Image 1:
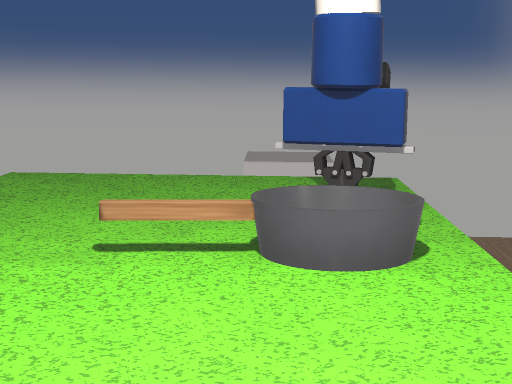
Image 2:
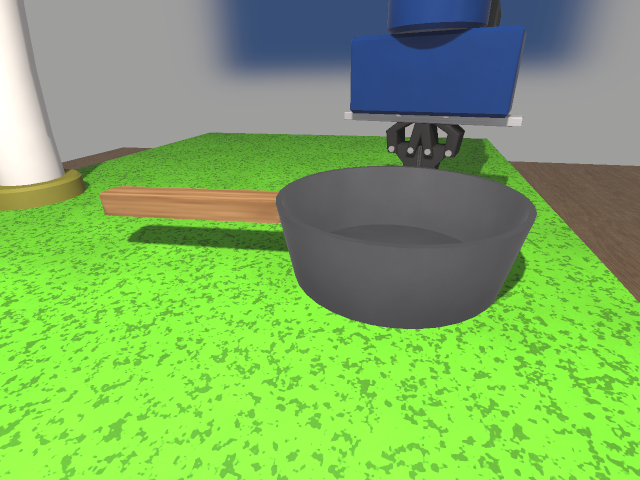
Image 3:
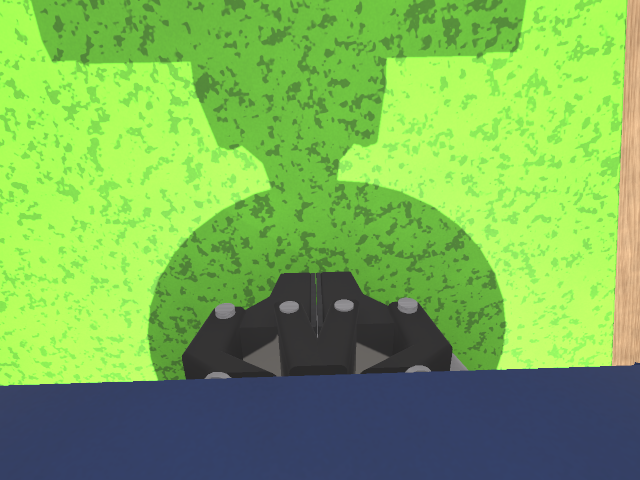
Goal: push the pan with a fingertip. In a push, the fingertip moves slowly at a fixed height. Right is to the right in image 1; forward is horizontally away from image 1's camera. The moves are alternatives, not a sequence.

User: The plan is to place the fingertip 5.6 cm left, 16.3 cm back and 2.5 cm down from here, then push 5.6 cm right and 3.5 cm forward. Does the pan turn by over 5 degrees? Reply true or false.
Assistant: true

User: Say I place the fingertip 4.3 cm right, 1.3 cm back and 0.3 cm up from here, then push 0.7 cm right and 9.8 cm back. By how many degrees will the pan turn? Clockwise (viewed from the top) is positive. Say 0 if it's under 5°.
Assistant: 41

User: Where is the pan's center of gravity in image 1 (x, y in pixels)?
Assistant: (325, 233)

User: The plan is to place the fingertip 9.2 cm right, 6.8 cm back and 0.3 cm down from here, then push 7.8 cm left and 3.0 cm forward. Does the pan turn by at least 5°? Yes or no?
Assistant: Yes

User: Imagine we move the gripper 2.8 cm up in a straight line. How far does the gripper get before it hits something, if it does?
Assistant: All the way

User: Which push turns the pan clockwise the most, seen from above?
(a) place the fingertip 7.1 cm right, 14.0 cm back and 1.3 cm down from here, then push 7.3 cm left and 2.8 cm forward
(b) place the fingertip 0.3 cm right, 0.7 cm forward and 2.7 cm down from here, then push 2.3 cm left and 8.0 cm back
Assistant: (a)
